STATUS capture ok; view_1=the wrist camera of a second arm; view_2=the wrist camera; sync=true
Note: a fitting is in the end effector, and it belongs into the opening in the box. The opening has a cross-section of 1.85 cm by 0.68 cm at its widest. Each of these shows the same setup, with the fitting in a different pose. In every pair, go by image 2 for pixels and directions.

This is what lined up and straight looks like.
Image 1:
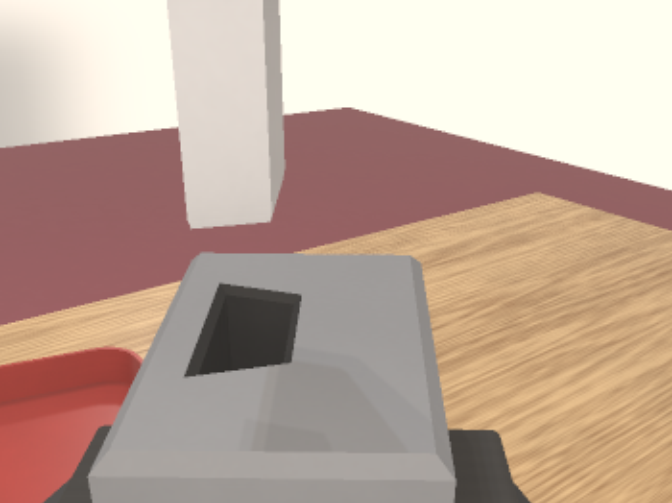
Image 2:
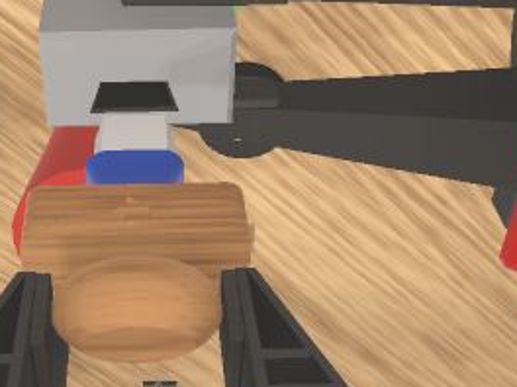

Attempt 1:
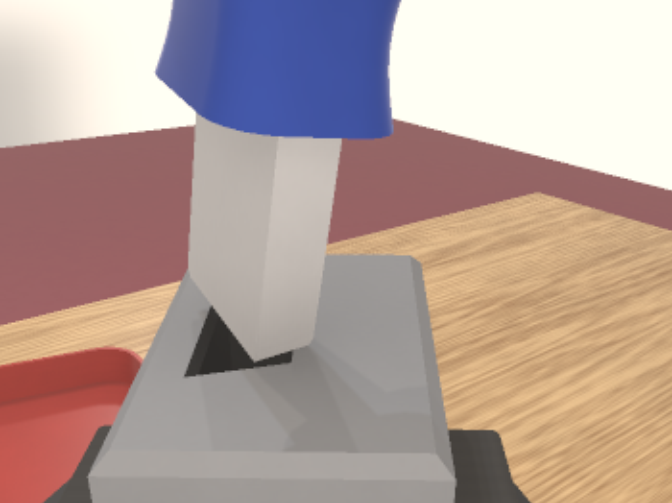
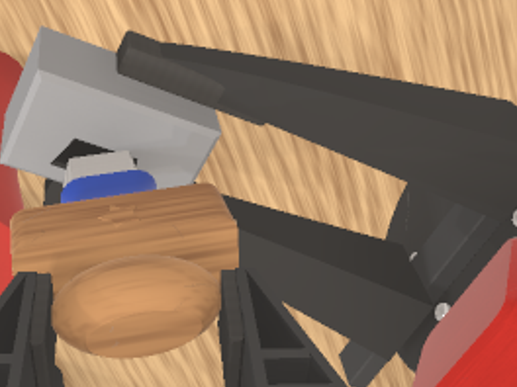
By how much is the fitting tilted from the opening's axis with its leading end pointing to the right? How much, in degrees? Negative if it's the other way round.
-5

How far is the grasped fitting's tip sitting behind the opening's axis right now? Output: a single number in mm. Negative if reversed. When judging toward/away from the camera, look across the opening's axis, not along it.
-0.1

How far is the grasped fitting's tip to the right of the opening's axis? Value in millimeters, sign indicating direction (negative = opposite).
0.0
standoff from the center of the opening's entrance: 1.1 mm

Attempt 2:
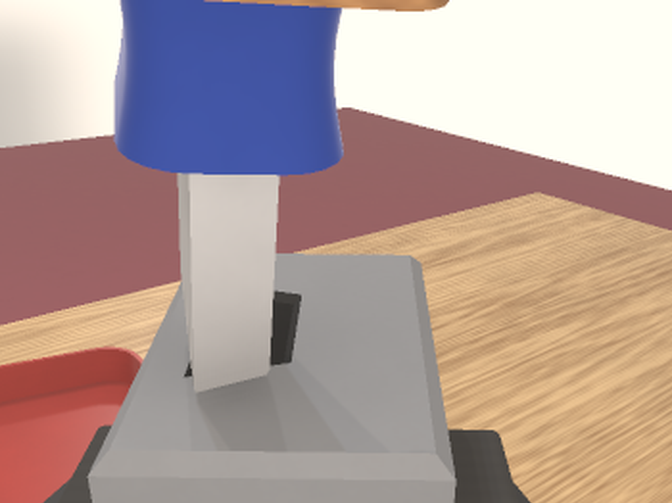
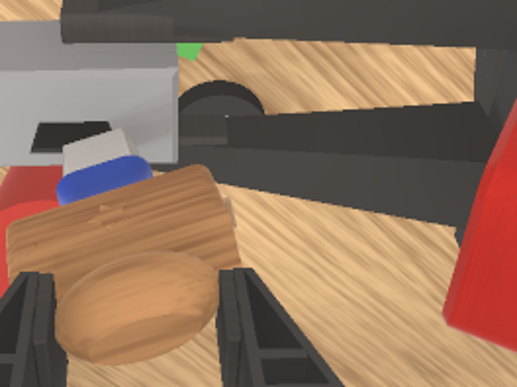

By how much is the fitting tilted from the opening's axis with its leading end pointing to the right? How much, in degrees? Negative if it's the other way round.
-9

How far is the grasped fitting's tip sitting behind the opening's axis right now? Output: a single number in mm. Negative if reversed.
1.2

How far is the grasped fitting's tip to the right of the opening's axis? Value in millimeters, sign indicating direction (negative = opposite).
4.8
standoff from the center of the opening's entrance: 1.5 mm

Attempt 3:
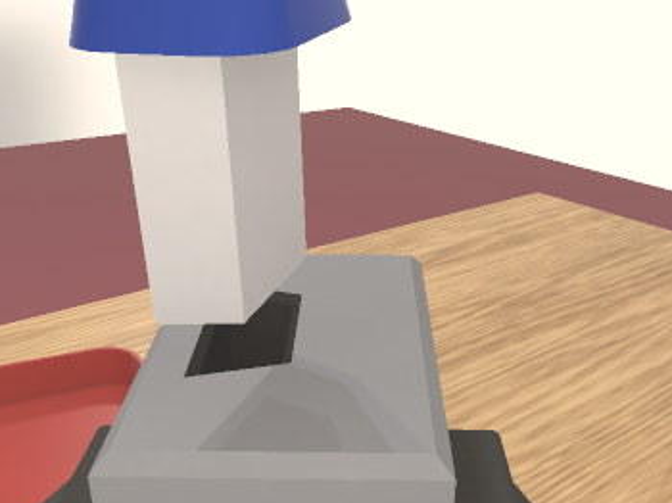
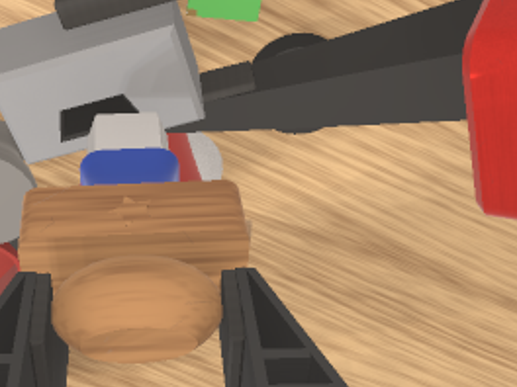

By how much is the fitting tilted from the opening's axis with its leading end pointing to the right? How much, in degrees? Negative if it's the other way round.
-2

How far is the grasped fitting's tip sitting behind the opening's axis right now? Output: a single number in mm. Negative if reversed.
-2.9

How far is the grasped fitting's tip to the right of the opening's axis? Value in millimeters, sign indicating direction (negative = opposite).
6.5
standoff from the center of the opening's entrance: 6.5 mm

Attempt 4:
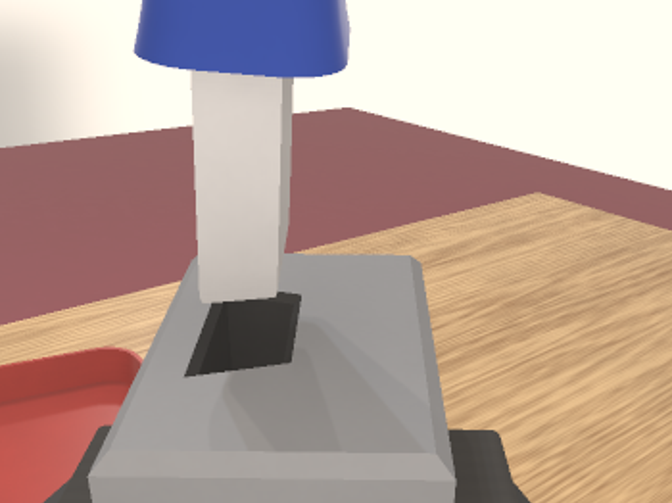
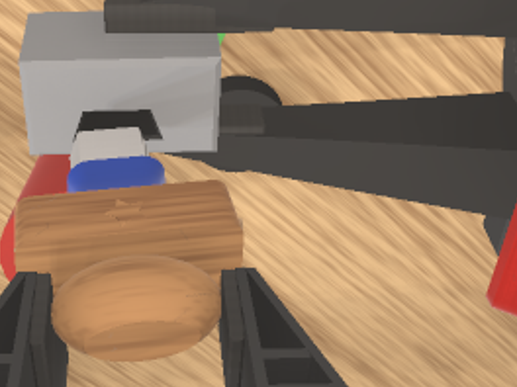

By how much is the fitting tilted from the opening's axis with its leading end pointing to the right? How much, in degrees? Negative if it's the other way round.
-6

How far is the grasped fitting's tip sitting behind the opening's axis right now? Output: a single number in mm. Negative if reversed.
0.1

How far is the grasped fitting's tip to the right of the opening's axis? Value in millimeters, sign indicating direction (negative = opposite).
-1.9
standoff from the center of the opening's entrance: 5.4 mm
